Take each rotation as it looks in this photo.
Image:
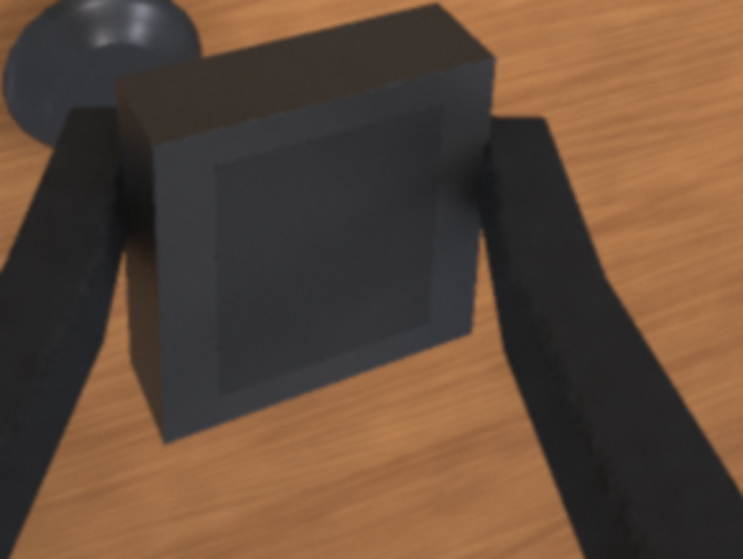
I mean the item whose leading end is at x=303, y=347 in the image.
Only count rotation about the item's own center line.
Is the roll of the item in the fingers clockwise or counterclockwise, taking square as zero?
Counterclockwise
